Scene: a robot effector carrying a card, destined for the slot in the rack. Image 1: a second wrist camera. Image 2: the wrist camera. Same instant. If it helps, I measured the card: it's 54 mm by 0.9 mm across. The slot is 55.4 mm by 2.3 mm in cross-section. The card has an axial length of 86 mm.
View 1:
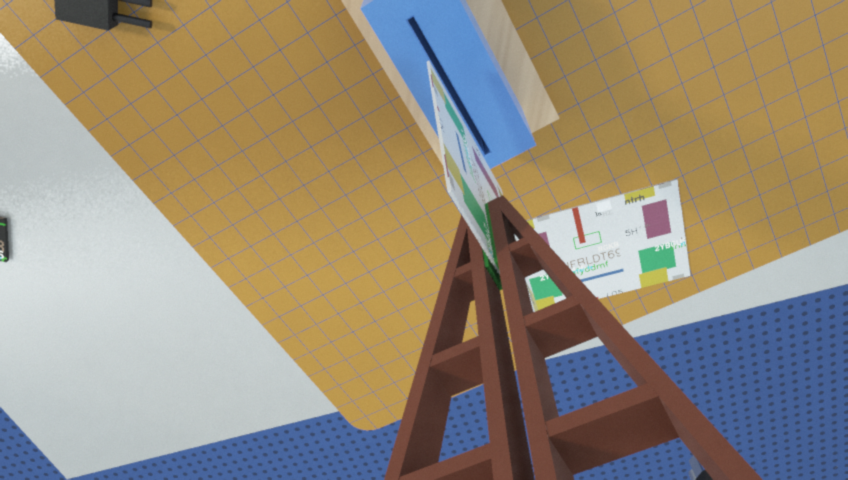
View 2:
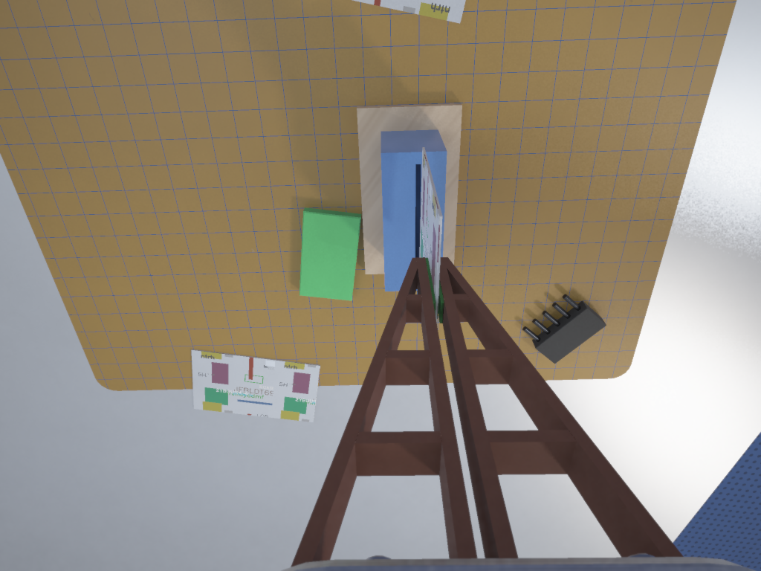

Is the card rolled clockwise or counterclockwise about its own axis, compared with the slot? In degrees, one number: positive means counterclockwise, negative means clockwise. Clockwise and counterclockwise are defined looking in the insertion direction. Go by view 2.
-1
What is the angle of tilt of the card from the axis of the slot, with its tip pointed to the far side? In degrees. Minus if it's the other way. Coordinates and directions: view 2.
3
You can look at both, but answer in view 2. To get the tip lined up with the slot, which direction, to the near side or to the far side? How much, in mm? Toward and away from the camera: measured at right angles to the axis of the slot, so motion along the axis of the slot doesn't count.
10.8 mm to the far side
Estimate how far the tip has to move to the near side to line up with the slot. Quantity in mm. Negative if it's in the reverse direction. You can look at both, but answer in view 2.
-10.8
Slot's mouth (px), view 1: (451, 90)
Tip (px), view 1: (466, 129)
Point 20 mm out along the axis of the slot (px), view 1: (453, 109)
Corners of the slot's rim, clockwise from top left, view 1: (407, 20), (413, 16), (490, 152), (485, 155)
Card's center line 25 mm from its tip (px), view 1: (474, 161)
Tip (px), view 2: (421, 208)
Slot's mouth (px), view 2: (418, 221)
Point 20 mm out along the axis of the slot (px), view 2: (420, 239)
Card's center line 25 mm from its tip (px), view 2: (424, 228)
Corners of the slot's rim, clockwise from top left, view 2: (415, 164), (421, 164), (419, 272), (415, 272)
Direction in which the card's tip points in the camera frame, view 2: [0.02, -0.46, 0.89]
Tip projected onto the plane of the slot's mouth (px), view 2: (420, 199)
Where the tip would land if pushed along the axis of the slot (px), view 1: (464, 117)
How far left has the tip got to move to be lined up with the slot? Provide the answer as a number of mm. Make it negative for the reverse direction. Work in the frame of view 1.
3.2
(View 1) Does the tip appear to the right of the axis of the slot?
Yes
